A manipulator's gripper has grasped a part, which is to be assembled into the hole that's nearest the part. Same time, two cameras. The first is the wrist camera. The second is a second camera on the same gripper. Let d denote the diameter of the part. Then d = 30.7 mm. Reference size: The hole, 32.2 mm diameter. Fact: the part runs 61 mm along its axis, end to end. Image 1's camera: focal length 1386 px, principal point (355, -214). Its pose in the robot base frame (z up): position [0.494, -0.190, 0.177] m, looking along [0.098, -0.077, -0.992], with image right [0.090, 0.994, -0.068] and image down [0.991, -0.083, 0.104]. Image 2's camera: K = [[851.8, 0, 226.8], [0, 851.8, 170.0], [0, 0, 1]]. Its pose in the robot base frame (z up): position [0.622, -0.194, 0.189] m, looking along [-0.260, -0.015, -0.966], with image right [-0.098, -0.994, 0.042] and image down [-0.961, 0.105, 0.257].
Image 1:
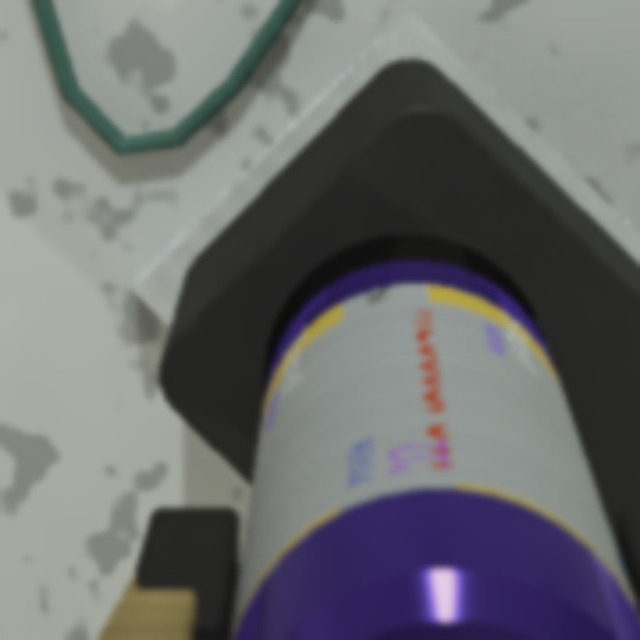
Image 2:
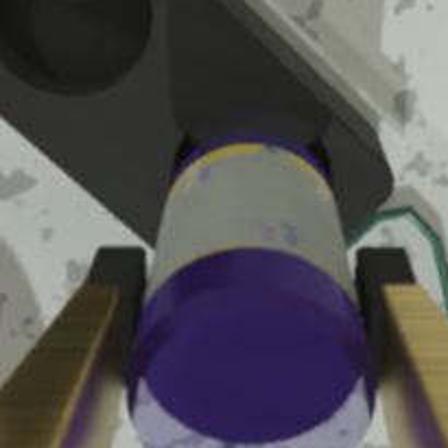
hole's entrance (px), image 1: (406, 376)
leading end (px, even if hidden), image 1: (411, 398)
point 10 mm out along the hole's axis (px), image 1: (412, 418)
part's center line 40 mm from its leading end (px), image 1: (432, 627)
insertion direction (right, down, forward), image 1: [-0.02, -0.01, 1.00]
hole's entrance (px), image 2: (251, 183)
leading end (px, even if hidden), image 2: (250, 205)
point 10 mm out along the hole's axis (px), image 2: (250, 202)
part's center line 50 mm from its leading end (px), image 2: (250, 354)
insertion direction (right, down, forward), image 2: [0.05, -0.34, 0.94]
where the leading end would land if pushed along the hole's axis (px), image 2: (251, 189)
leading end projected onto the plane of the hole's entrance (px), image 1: (407, 364)
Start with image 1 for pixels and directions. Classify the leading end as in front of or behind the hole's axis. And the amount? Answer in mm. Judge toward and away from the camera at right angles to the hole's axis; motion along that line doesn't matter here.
in front, 1 mm
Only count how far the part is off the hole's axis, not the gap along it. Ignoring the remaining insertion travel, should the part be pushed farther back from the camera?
Yes.
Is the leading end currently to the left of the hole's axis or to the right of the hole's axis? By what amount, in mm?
0 mm
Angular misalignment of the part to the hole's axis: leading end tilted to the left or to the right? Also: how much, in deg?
right, 1 degree
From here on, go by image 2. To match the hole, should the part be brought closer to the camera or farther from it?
Closer
